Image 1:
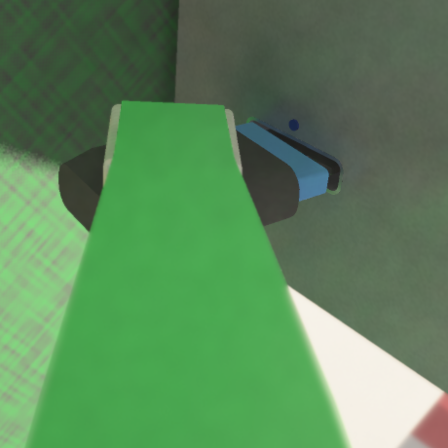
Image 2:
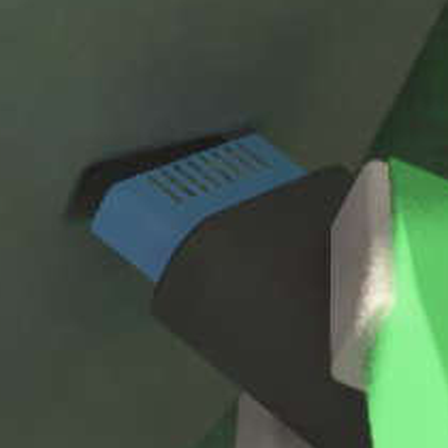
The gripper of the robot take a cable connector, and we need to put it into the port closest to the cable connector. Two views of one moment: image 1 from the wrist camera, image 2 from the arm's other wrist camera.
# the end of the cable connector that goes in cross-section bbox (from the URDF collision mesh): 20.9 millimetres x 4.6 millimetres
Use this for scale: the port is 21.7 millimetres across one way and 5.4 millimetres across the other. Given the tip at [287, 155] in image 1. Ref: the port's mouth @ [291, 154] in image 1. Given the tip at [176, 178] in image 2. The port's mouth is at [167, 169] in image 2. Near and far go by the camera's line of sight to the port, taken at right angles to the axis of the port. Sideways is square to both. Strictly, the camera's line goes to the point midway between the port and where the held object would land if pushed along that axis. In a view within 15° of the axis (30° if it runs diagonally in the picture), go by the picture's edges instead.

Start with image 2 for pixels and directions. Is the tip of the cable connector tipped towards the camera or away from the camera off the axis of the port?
towards
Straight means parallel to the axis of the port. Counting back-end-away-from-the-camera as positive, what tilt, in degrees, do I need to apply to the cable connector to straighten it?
-5 degrees
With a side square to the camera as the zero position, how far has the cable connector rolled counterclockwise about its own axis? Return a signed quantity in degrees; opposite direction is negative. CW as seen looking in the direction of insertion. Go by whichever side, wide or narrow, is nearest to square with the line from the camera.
30
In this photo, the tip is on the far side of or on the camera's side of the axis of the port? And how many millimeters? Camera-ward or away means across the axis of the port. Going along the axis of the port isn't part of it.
camera's side, 0.1 mm
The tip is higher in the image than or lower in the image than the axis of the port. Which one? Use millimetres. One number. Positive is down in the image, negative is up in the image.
0.1
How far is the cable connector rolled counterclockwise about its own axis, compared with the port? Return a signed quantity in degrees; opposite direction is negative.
-1
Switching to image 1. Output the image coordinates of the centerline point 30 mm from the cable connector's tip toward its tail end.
[135, 198]
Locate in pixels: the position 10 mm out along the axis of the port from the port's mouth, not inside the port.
[248, 169]
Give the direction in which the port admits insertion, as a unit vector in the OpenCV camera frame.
[0.79, -0.26, 0.56]
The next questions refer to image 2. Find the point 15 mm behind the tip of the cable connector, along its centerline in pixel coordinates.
[323, 291]
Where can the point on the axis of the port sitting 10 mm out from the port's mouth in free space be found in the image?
[256, 246]
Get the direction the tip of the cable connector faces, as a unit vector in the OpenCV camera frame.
[-0.77, -0.55, 0.33]
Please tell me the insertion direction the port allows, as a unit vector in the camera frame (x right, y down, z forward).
[-0.71, -0.57, 0.41]
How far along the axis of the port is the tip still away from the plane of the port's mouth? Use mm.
1.1 mm
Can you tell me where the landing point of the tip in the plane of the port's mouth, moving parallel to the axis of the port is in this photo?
[167, 169]
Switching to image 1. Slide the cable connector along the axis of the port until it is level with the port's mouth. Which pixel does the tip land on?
[291, 154]
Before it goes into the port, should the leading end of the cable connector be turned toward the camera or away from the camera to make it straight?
away
